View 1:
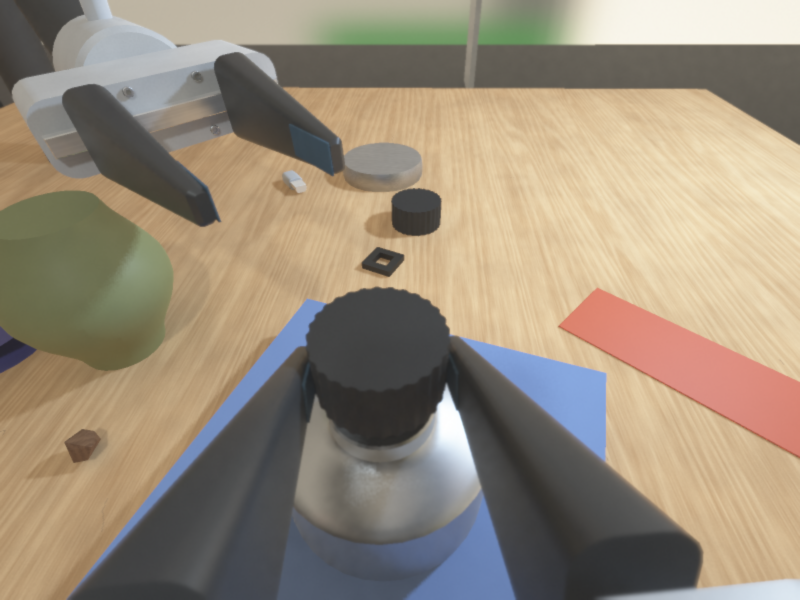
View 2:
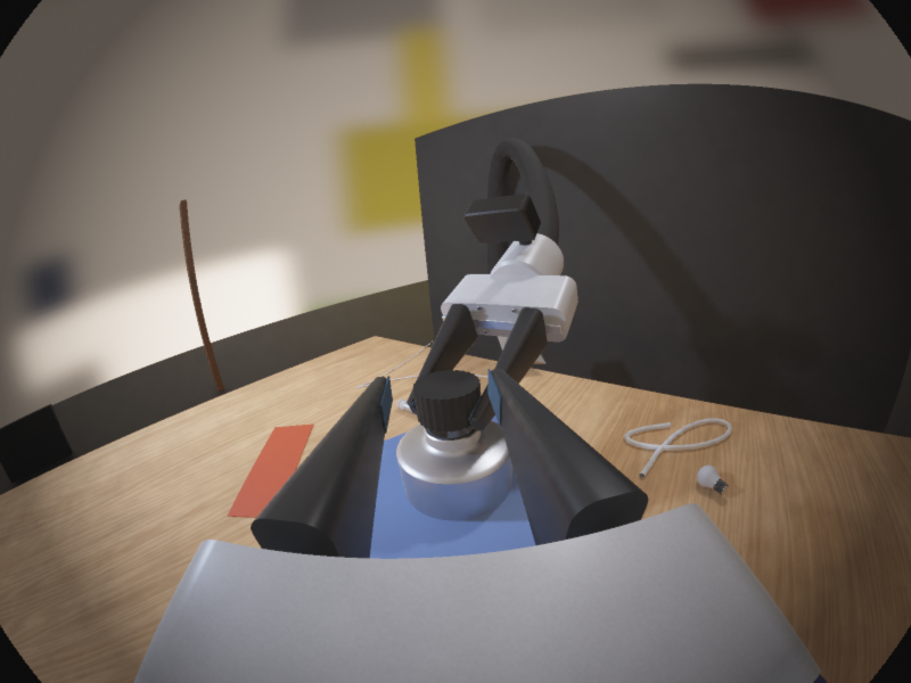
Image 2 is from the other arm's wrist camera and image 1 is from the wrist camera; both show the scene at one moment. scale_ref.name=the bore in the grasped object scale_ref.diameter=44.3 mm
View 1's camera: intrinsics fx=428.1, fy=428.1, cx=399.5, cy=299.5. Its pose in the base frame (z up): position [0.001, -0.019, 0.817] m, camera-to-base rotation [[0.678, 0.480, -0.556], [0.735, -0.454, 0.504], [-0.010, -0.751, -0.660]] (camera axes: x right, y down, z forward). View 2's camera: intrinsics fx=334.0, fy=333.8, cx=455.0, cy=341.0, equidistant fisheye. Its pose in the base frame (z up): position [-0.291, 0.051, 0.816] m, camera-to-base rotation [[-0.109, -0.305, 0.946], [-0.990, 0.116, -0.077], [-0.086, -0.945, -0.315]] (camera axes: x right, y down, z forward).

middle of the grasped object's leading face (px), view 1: (381, 380)
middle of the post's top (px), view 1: (381, 398)
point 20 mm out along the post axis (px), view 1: (379, 364)
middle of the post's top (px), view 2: (451, 425)
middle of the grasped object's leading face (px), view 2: (449, 414)
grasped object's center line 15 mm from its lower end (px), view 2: (447, 396)
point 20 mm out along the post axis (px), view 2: (449, 402)
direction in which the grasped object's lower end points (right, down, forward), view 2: [0.09, 0.95, 0.31]
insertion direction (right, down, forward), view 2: [0.09, 0.95, 0.32]
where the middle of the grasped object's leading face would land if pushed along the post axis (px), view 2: (450, 425)
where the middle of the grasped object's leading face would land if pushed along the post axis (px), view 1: (382, 396)
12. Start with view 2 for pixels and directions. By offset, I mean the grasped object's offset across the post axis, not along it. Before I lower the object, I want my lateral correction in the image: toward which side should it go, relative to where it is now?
The right.
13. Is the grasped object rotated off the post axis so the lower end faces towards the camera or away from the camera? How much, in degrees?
0°
